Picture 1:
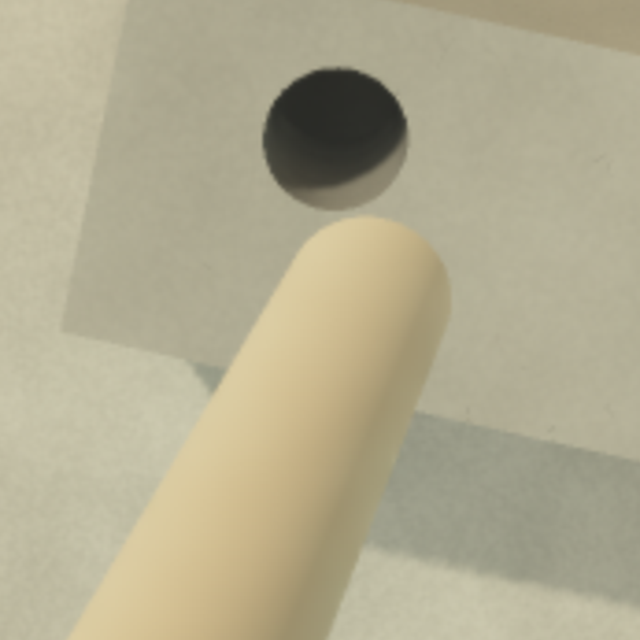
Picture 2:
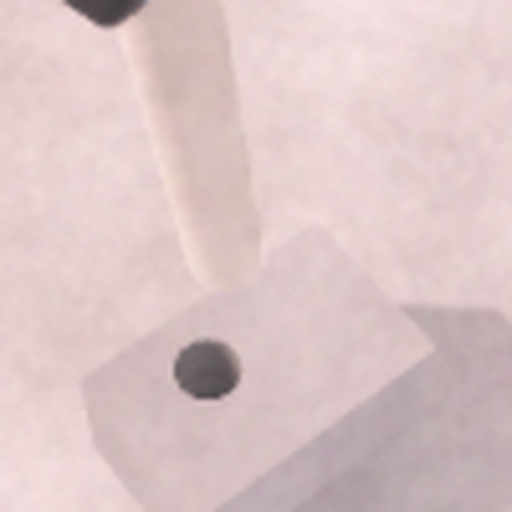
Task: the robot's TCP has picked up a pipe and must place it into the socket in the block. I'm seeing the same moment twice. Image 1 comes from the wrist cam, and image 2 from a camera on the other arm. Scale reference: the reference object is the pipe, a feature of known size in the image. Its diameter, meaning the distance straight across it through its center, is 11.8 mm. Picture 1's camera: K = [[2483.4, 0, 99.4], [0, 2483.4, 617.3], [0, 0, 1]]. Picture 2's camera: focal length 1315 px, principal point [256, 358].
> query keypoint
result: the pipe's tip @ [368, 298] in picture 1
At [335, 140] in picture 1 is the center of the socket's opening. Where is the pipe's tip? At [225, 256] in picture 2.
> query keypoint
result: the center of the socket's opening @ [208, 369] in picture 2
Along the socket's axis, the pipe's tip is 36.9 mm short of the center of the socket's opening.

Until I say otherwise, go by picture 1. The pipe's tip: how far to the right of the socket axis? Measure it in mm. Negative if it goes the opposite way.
3
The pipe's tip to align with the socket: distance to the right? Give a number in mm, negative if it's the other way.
-3
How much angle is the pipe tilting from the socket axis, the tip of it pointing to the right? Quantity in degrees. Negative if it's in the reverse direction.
9
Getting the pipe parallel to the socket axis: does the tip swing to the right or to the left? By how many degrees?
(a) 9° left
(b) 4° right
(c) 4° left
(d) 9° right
a
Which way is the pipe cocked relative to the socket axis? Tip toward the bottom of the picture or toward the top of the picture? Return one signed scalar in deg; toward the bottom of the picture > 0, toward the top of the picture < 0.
-1
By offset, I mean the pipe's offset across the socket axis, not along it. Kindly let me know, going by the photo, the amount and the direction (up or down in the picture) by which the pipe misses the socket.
Down, 2 mm
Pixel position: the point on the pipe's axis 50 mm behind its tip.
[227, 587]
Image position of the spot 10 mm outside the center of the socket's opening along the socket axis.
[334, 170]
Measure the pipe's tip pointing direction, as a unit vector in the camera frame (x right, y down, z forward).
[0.24, -0.42, 0.87]
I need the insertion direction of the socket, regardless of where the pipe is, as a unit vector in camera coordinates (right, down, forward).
[0.10, -0.42, 0.90]
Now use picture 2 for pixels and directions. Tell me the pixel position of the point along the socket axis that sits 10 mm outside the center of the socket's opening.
[207, 343]
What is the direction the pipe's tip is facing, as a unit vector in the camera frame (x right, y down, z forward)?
[0.07, 0.34, 0.94]
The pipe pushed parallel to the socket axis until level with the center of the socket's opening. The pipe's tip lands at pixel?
[226, 365]
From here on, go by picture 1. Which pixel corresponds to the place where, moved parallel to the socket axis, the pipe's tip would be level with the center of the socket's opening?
[367, 164]
